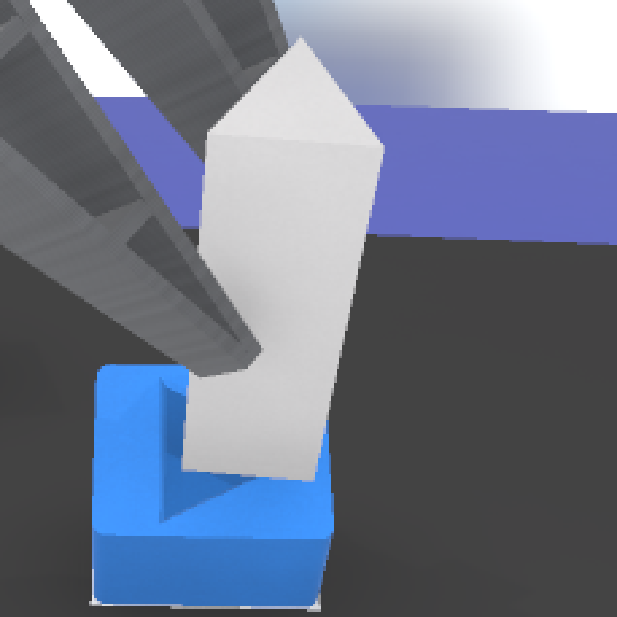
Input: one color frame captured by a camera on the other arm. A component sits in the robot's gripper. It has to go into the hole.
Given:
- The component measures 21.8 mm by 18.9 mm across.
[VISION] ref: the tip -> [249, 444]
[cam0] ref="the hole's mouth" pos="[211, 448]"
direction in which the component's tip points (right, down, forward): [-0.01, 0.54, 0.84]
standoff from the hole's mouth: 1 mm
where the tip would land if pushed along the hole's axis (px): [249, 448]
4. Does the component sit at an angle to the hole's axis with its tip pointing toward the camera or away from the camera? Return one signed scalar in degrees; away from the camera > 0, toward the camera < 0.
0
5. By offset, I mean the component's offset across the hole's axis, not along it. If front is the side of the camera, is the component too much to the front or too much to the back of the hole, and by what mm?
Too much to the back, 1 mm.
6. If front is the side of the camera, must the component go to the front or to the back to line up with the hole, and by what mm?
To the front, 1 mm.
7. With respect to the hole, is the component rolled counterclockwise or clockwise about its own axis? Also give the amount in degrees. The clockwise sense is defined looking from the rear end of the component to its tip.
clockwise, 35 degrees
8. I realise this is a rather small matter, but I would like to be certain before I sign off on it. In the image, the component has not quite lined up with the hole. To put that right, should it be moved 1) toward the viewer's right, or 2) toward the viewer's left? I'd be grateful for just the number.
2
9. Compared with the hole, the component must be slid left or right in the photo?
Left
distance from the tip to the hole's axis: 6 mm
